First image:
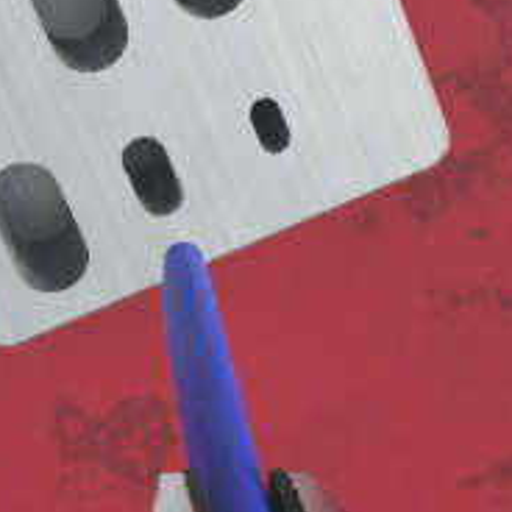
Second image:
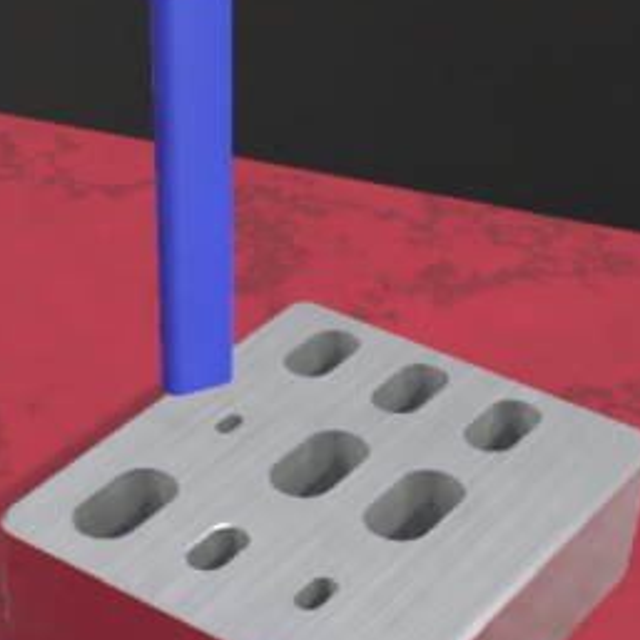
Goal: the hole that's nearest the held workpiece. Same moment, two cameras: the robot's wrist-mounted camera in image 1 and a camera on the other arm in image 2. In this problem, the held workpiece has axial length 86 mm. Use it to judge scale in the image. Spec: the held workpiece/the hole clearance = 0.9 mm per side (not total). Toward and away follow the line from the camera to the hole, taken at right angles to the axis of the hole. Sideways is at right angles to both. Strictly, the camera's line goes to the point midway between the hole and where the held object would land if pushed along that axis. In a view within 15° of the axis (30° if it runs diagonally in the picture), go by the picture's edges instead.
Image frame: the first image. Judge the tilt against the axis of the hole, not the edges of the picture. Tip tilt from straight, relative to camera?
3° away from the camera.
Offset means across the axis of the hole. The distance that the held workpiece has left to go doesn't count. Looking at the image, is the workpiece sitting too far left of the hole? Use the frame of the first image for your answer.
Yes
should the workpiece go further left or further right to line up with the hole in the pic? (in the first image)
further right
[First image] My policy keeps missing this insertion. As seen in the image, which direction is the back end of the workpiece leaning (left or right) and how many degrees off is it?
Left, 5 degrees
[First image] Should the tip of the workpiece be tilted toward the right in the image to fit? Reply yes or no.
no
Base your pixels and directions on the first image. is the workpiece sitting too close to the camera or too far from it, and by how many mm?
too far from the camera, 3.7 mm
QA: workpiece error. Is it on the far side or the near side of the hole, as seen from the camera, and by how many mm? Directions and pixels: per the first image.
Far side, 3.7 mm
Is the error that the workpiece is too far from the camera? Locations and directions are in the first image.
Yes
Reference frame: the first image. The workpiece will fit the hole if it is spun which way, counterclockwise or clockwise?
counterclockwise
